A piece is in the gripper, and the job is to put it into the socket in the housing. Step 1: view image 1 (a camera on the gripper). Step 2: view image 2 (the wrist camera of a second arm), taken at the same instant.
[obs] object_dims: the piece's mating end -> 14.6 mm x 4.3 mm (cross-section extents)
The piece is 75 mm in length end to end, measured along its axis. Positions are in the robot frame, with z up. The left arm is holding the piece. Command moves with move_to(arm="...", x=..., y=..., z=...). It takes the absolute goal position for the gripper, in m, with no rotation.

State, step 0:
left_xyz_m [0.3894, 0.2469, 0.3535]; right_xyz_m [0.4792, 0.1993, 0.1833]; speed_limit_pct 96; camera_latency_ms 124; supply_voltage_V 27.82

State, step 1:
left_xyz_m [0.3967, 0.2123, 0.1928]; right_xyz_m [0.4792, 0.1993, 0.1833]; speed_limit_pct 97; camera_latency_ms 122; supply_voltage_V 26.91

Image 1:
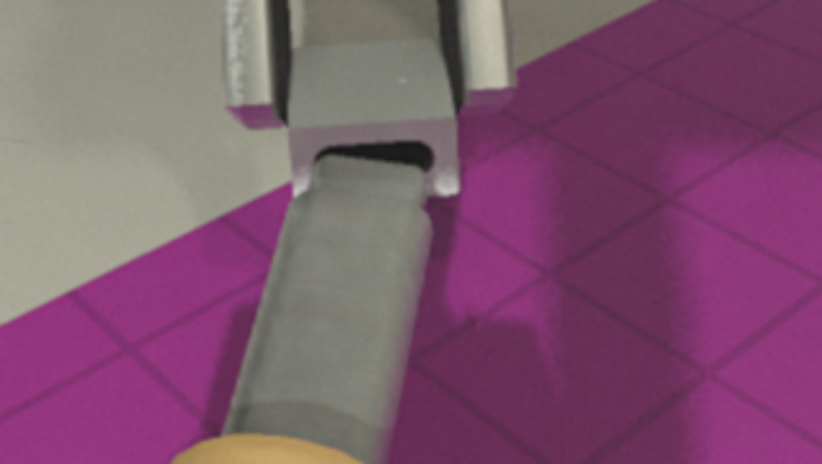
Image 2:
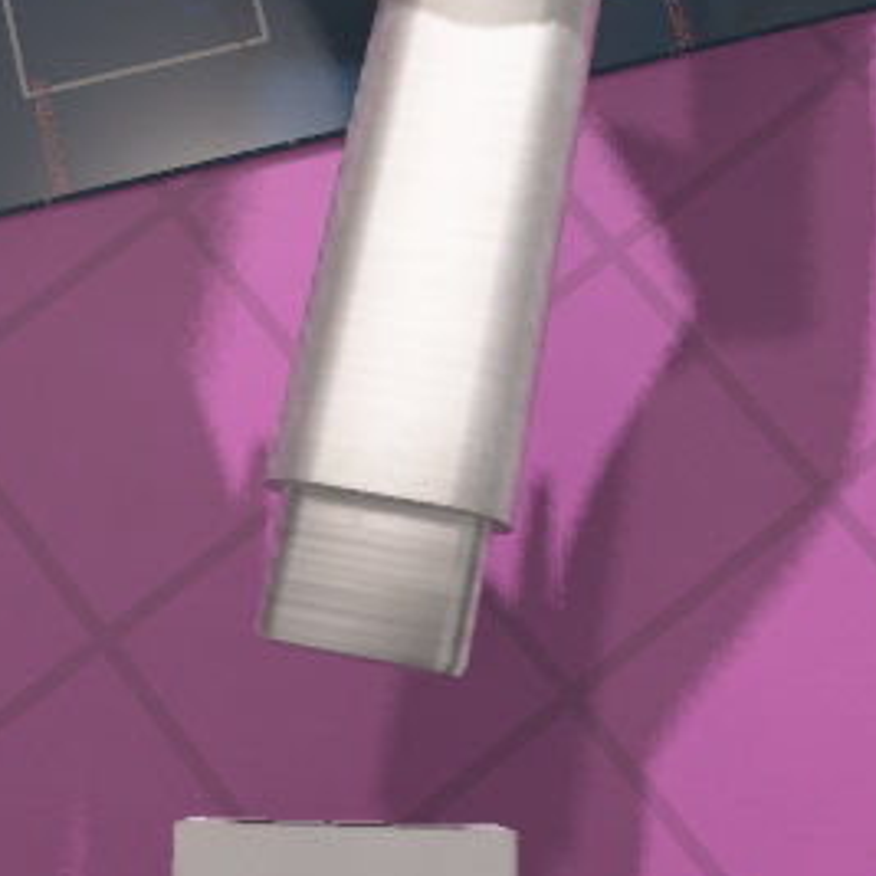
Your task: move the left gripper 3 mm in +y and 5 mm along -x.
move_to(arm="left", x=0.3917, y=0.2153, z=0.1928)
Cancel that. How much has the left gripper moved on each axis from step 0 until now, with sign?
[0.0073, -0.0346, -0.1607]
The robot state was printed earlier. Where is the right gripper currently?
[0.4792, 0.1993, 0.1833]
